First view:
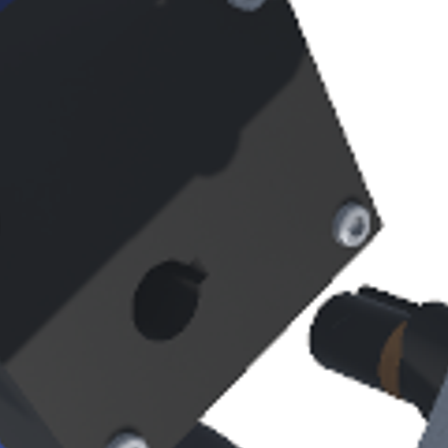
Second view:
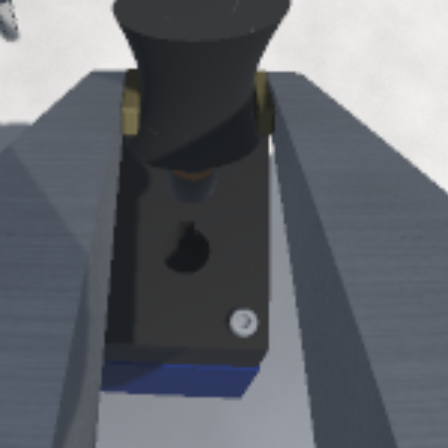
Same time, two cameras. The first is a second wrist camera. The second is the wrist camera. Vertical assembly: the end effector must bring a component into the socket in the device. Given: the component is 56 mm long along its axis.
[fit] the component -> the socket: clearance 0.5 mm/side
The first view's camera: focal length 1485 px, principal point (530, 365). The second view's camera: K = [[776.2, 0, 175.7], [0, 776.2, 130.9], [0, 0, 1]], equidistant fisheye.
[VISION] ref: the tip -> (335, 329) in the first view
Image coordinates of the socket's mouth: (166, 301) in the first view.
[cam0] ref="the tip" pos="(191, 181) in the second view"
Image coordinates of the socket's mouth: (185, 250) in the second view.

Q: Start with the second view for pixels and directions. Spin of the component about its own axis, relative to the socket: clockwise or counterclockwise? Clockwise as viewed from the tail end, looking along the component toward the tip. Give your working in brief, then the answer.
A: Across its tip, its midline runs from (167, 183) to (214, 179)
Matched to the socket, that would run from (167, 180) to (214, 182)
So it's rolled about 8° counterclockwise
Final answer: Counterclockwise
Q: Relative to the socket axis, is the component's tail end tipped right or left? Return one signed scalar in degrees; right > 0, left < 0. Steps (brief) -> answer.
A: Tip at (191, 181)
50 mm back along its center line: (200, 28)
If it were straight, that would be at (200, 28)
The difference has a component of 0.0 px right
At about 7.55 px/mm, that's 0.0 / 7.55 = 0.0 mm
Its tail end leans asin(0.0 / 50) = 0° that way
Final answer: 0
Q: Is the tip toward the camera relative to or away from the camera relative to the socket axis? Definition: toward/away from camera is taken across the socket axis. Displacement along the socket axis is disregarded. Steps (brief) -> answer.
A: The second view: tip at (191, 181), socket at (185, 250)
The first view: tip at (335, 329), socket at (166, 301)
Let g be the gap along the axis, d the offset away from the second view's camera, and s the offset to the right in the second view
s ≈ 0.2 mm
In the second view it looks 13.0 mm out along the axis: 0.32 g + 0.95 d = 13.0
In the first view it looks 19.0 mm out along the axis: 0.69 g + 0.36 d + 0.63 s = 19.0
Solving: g = 24.5 mm, d = 5.4 mm
Final answer: Away
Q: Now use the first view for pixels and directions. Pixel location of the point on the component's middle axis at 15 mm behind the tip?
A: (432, 367)
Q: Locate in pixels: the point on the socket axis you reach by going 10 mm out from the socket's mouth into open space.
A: (220, 323)
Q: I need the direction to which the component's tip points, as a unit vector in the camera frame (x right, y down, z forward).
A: [-0.79, -0.30, 0.54]
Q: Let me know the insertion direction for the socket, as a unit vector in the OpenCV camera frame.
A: [-0.79, -0.30, 0.54]
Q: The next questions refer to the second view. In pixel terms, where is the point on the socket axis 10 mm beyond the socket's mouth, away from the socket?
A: (186, 234)
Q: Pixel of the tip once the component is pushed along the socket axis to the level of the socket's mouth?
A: (188, 226)
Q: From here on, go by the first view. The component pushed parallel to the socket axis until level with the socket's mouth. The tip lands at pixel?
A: (196, 274)
